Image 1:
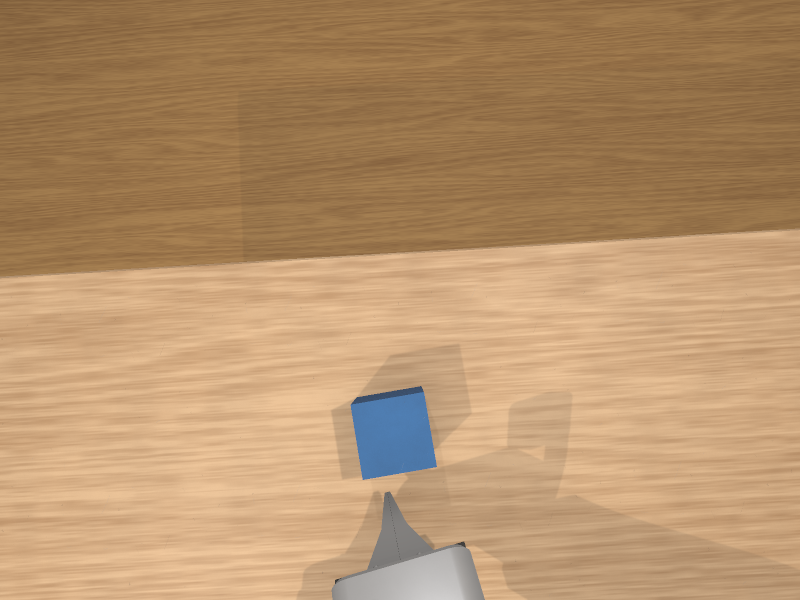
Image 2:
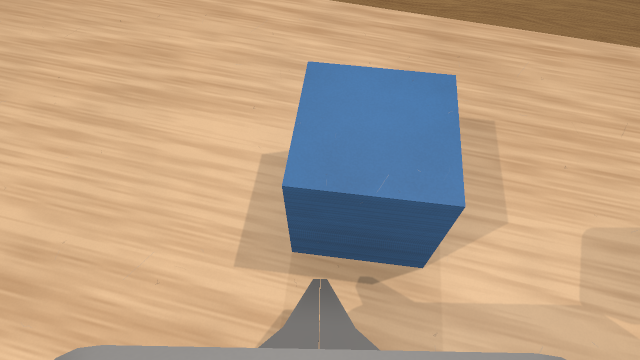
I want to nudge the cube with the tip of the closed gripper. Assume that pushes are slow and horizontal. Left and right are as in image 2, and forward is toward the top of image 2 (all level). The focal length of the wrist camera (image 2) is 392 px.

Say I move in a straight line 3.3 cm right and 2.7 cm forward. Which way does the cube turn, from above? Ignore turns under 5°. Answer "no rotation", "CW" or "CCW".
CCW

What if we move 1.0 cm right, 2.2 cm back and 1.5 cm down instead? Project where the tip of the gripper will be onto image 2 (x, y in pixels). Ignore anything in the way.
(347, 351)

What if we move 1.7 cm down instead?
(319, 295)

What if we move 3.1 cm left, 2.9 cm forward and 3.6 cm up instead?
(229, 167)

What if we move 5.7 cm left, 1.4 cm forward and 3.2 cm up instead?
(147, 213)
